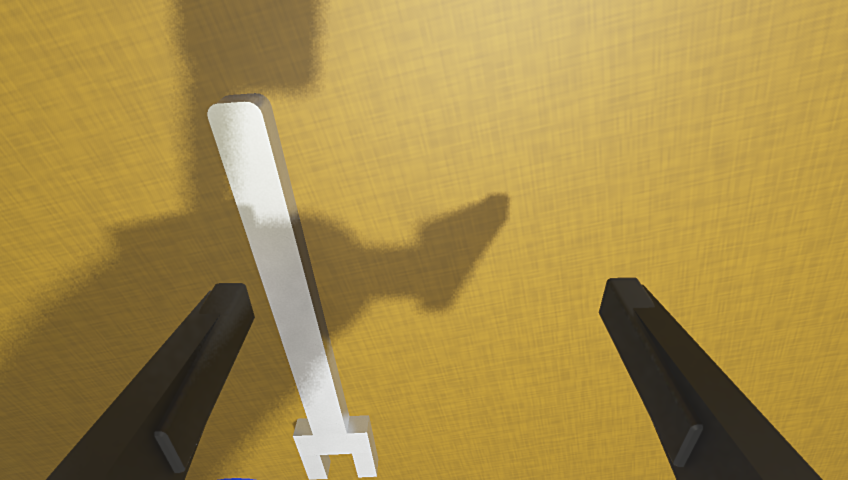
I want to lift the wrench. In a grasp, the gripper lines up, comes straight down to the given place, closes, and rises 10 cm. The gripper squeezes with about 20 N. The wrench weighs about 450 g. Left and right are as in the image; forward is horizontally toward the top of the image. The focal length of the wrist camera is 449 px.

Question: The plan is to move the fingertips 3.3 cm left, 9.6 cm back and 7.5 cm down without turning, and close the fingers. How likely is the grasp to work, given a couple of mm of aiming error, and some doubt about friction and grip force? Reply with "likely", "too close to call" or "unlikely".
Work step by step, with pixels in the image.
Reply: Open fingertips: (272, 350) and (445, 348)
Their height above the table: 0.5 cm
Way in: clear.
The fingers overlap it by 0.7 cm from their tips.
Width at the pads: 1.8 cm
Once gripped, the pads press on it head-on.
Weight: about 450 g
Center of mass: (310, 351), 0.1 cm horizontally from the middle of where it's gripped
The pads can hold that.
Answer: likely

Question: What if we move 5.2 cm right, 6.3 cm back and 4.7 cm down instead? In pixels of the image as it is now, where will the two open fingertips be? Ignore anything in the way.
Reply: (444, 343) and (656, 340)

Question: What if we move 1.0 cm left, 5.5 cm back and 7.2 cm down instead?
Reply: (305, 292) and (500, 289)

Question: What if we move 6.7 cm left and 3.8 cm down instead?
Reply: (82, 223) and (354, 220)

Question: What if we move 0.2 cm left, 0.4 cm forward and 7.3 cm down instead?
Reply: (305, 168) and (534, 165)
